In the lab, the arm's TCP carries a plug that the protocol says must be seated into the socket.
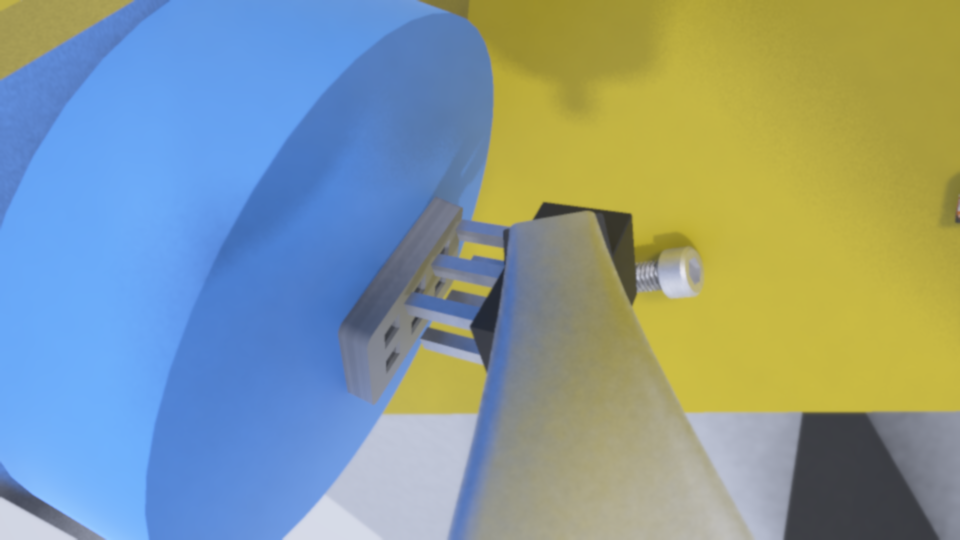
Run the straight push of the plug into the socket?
No. Swing the plug's back end 10° down in the image and 18° away from the camera, pivoting on its leading end. Shift the plug 7.5 mm down in the image and 2.8 mm away from the camera. Then slide it straight in.

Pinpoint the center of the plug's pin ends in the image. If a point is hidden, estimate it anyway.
(443, 282)

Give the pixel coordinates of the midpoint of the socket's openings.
(418, 306)

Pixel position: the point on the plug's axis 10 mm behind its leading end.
(481, 290)

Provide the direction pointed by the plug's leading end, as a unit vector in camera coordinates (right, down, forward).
[-0.87, -0.17, 0.46]

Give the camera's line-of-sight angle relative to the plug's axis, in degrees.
60°

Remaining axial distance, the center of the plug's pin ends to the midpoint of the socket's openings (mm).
3.9 mm

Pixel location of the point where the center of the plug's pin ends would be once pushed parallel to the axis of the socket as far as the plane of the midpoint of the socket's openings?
(429, 276)
